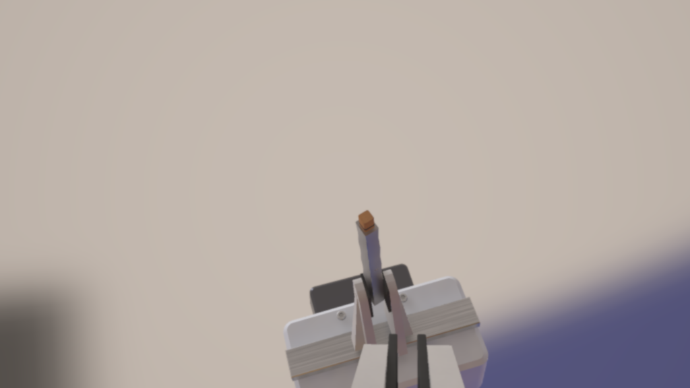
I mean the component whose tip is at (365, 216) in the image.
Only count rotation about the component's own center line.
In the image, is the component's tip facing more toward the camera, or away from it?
Toward
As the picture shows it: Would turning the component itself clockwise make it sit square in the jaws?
Yes
